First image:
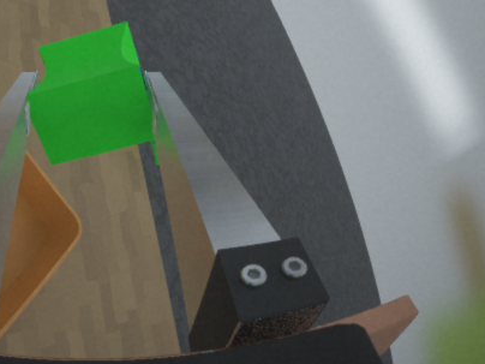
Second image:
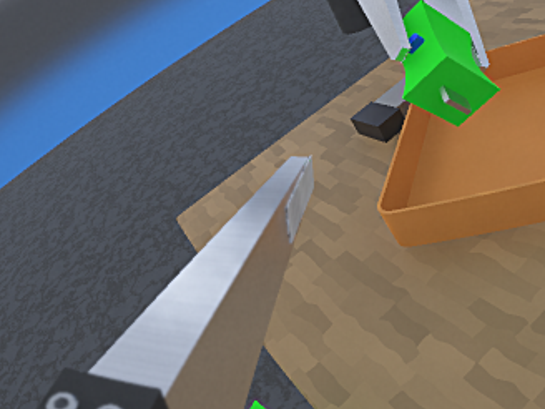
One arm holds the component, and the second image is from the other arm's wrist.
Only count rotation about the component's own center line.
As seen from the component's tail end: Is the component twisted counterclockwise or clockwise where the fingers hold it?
Counterclockwise
